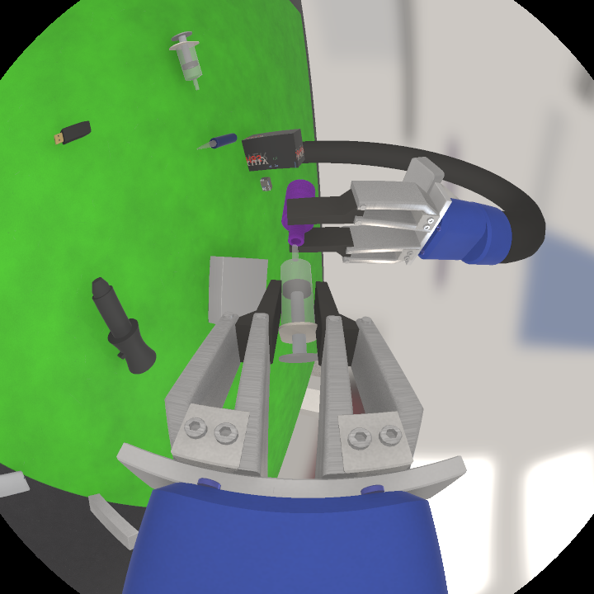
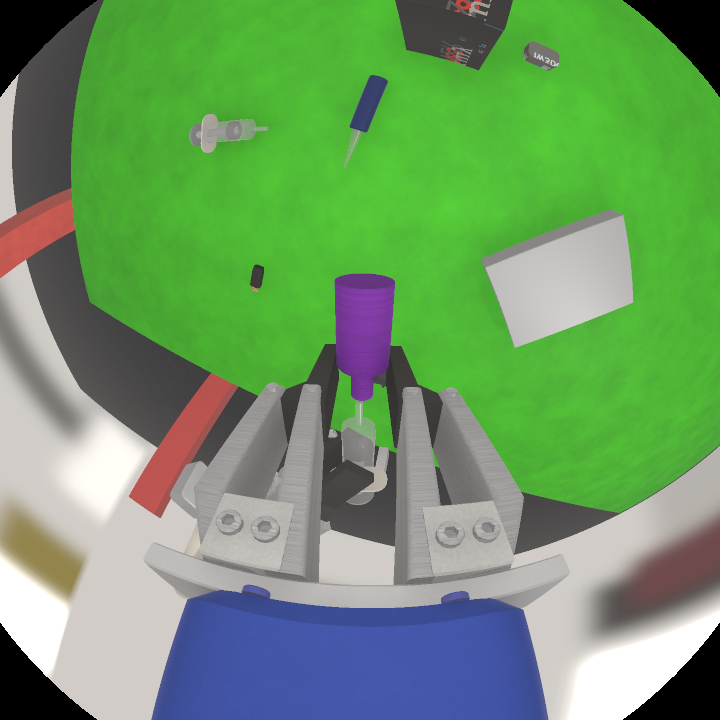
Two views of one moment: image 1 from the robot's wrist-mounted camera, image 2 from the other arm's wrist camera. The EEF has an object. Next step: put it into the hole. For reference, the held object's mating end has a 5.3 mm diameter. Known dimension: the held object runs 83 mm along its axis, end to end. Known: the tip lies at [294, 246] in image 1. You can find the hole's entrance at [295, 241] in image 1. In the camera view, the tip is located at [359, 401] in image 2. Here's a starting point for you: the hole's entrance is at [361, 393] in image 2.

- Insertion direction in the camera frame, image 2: [0.02, -0.85, -0.52]
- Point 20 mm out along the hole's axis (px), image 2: [361, 419]
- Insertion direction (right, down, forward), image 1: [0.07, -0.90, 0.43]
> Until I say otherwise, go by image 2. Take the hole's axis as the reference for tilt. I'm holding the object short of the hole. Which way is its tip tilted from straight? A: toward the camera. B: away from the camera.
B
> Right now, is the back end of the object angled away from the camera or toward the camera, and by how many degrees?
Toward the camera, 6 degrees
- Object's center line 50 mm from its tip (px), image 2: [358, 462]
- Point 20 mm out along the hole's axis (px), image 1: [293, 263]
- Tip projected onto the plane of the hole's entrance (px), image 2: [359, 393]
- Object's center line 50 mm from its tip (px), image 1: [297, 308]
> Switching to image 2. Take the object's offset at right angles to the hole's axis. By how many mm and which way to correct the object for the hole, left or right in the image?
1.4 mm right
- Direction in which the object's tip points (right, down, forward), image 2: [0.02, -0.91, -0.42]
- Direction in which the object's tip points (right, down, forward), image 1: [-0.04, -0.90, 0.43]
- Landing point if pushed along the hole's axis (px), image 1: [295, 240]
